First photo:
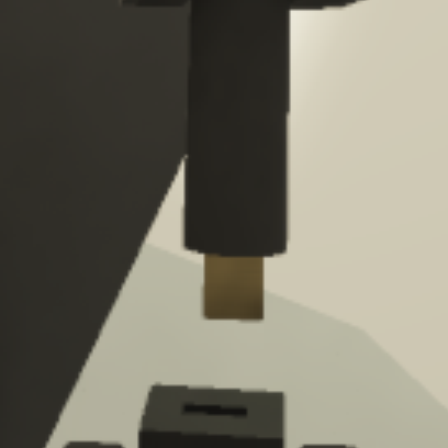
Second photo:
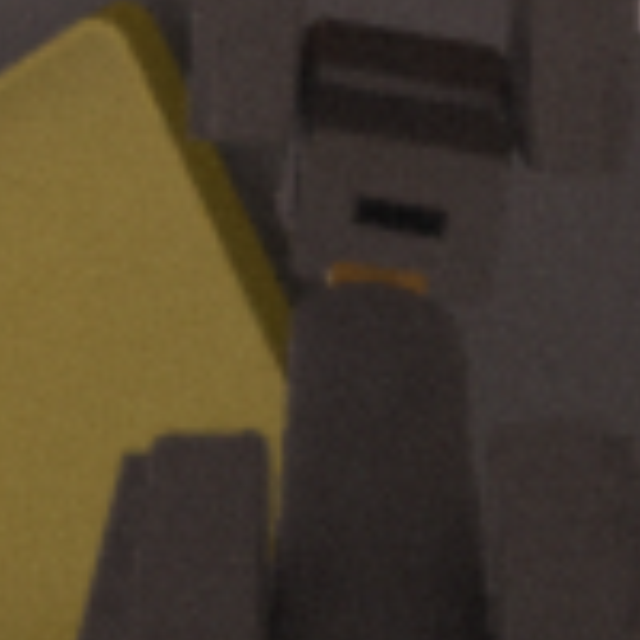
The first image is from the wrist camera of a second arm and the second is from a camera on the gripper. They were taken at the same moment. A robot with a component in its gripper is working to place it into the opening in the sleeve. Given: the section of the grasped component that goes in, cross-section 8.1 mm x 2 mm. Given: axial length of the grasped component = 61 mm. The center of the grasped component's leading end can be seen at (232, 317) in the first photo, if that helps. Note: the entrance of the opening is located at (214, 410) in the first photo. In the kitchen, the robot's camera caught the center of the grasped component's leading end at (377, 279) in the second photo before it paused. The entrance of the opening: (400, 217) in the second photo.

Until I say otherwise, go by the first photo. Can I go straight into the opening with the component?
No. Move the component 2.1 mm left. Then guide it straight in.
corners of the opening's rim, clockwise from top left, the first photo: (183, 403), (247, 407), (246, 416), (181, 412)
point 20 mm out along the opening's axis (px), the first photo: (219, 241)
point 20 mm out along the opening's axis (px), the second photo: (404, 334)
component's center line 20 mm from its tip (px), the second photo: (378, 414)
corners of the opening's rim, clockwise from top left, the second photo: (356, 194), (448, 210), (443, 239), (351, 223)
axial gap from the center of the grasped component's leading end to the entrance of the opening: 10.8 mm
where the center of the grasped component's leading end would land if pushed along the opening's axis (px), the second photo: (376, 219)
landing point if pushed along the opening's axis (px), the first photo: (230, 409)
